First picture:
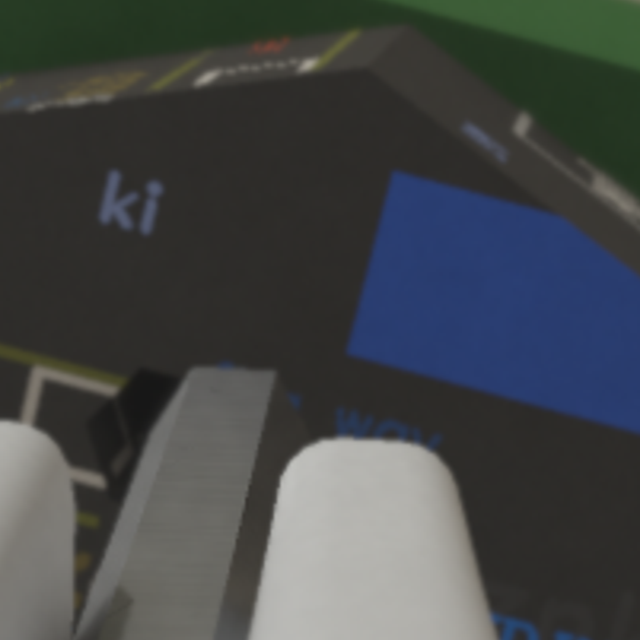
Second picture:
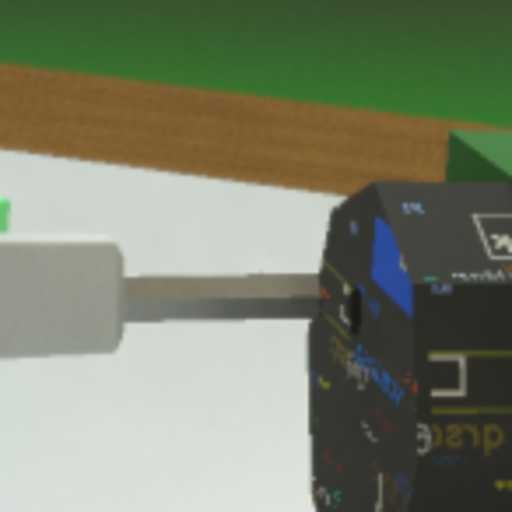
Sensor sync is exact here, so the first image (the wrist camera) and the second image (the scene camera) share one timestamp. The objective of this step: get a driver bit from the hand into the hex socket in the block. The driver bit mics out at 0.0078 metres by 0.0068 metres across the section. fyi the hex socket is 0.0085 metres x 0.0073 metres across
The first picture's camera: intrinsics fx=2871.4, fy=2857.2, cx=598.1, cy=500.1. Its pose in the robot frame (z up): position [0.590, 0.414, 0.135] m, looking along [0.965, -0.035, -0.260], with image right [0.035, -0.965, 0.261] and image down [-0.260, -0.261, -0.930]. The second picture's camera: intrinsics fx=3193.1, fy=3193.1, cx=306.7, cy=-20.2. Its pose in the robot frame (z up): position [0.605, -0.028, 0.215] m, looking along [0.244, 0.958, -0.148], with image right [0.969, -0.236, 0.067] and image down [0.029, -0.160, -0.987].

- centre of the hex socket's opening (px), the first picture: [164, 444]
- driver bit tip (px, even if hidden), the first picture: [233, 434]
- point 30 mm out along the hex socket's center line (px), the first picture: [33, 618]
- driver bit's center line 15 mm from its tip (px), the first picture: [209, 522]
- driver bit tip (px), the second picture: [316, 295]
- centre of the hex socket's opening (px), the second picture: [355, 311]
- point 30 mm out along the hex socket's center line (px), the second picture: [163, 310]
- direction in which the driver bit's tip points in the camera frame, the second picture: [0.94, 0.01, 0.33]
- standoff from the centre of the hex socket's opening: 7.4 mm
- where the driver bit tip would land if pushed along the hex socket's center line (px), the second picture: [363, 295]
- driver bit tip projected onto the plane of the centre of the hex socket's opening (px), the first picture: [256, 400]
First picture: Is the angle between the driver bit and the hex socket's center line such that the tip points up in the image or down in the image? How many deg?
1° up
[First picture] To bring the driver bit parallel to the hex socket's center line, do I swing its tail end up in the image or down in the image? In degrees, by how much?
1° up
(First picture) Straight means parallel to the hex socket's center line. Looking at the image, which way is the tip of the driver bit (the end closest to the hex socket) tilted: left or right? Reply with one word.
left
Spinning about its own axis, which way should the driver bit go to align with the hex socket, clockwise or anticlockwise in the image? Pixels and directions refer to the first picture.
It should go clockwise.
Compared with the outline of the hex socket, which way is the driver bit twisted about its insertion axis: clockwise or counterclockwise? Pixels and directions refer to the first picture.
It's twisted counterclockwise.
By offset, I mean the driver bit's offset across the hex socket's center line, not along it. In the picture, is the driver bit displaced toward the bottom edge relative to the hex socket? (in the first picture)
No
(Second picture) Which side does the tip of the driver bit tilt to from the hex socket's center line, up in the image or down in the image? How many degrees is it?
1° up
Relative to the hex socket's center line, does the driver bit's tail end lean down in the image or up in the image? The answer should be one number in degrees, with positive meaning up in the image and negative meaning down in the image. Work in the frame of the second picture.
-1
